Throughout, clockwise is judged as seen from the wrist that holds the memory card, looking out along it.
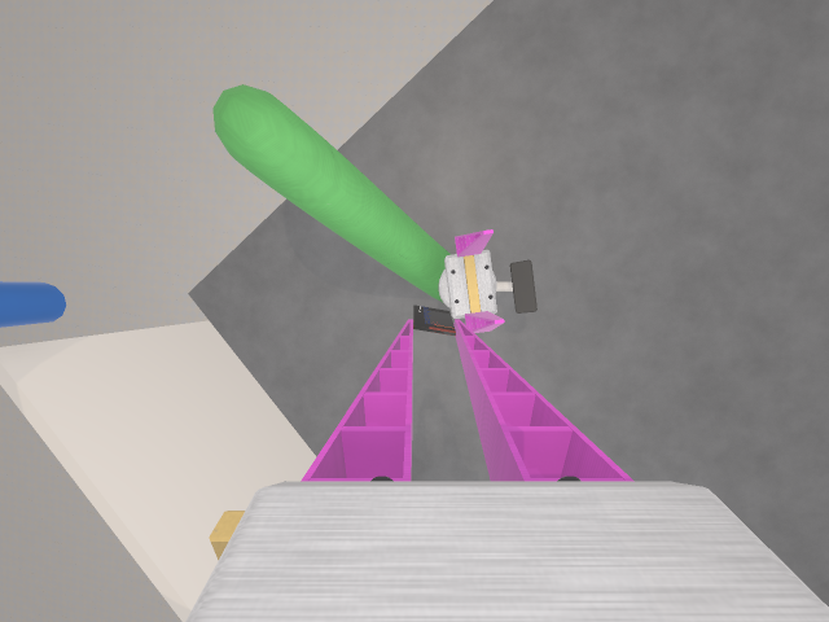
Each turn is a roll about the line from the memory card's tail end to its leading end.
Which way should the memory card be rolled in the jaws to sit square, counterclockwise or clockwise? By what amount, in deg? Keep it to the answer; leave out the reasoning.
Counterclockwise, 10°
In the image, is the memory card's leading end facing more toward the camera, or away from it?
Away
